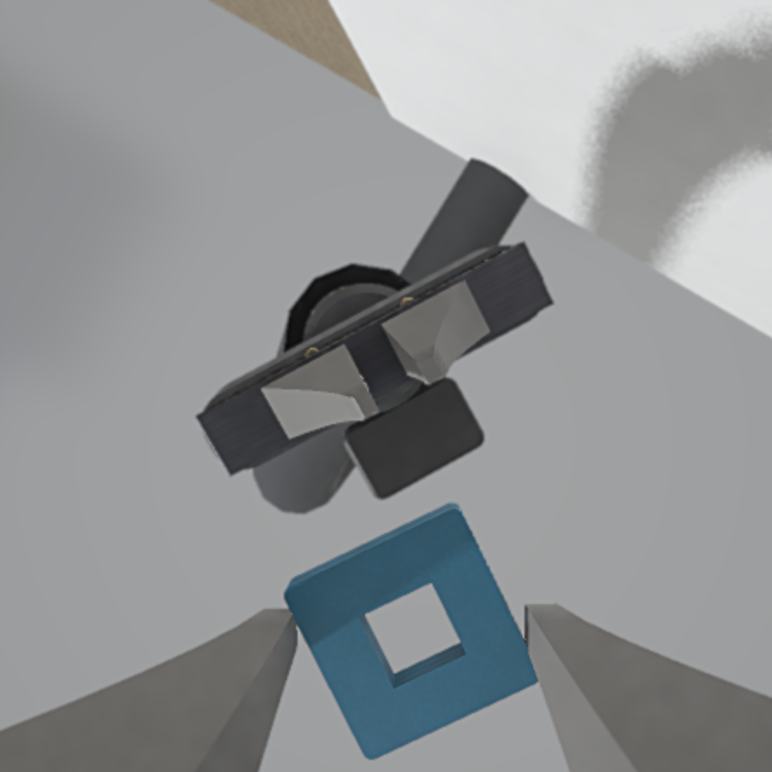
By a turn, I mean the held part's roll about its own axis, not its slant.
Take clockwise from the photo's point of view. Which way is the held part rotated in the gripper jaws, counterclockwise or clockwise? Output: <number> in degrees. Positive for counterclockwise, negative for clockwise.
25.0
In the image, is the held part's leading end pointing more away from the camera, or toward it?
away
